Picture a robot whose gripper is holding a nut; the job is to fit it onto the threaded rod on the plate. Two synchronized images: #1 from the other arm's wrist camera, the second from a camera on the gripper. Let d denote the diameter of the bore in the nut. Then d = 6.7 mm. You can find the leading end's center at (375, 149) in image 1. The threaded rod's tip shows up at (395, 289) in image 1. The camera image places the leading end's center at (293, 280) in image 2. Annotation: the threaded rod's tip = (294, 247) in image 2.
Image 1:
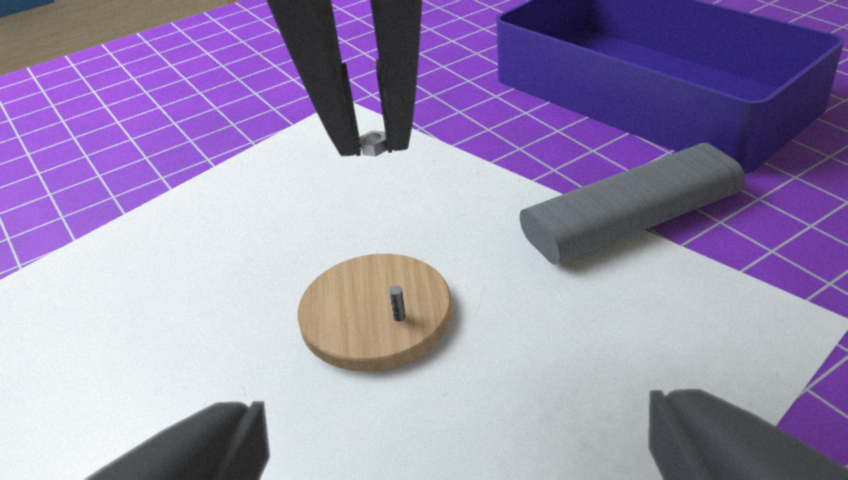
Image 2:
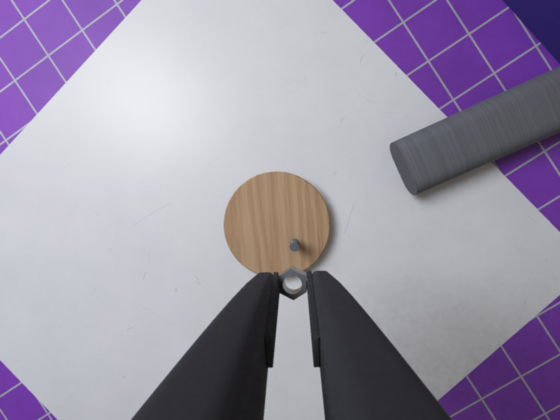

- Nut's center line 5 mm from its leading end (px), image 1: (372, 138)
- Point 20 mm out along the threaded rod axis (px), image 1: (390, 253)
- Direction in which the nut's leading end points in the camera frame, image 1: [0.18, 0.76, 0.62]
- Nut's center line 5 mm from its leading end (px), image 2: (292, 284)
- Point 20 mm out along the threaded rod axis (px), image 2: (294, 253)
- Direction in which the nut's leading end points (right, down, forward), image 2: [0.14, -0.05, 0.99]
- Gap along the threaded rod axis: 70.9 mm
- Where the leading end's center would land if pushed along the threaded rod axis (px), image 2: (294, 247)
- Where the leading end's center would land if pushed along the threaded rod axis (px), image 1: (395, 289)

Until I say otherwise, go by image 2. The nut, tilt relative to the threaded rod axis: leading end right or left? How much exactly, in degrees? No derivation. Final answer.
Right, 5 degrees

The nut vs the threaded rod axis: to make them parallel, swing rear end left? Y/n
No
